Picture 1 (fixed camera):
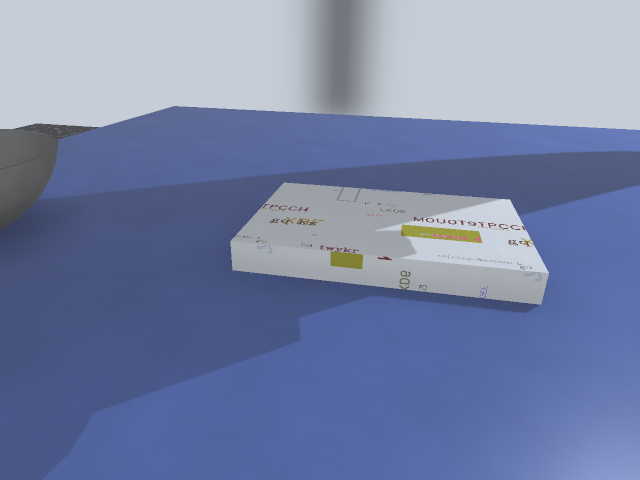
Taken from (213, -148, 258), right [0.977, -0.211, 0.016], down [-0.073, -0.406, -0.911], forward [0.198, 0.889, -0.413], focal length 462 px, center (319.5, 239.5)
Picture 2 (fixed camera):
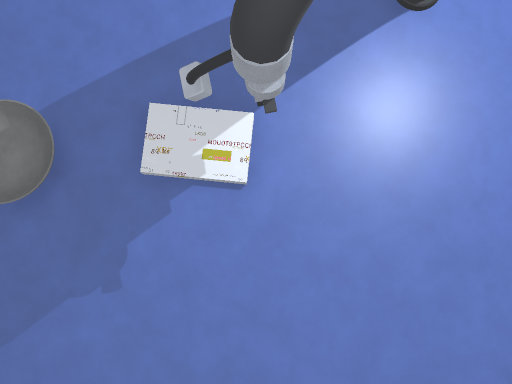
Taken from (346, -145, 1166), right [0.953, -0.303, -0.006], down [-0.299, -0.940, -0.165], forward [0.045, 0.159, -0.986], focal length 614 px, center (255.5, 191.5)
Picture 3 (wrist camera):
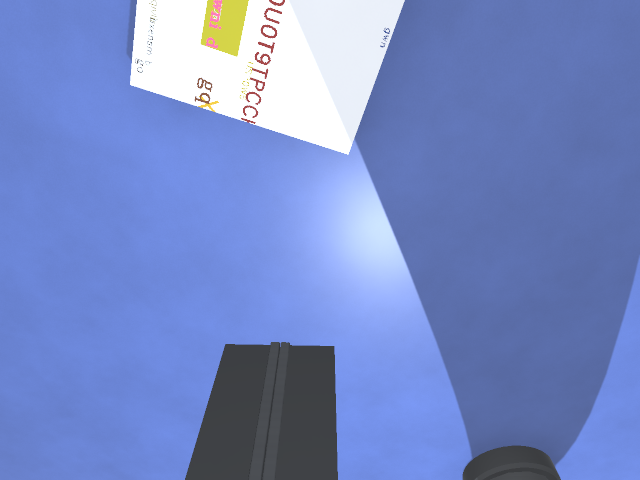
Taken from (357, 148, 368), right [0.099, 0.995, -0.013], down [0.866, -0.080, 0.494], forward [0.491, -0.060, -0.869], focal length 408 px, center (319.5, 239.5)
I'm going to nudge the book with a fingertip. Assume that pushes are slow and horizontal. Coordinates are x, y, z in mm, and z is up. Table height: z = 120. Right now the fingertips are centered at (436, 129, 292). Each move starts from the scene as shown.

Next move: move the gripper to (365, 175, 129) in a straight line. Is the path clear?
No

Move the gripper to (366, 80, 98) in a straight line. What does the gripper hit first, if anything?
The book

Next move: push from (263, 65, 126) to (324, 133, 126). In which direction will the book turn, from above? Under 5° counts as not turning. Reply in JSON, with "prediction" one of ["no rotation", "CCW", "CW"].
{"prediction": "no rotation"}
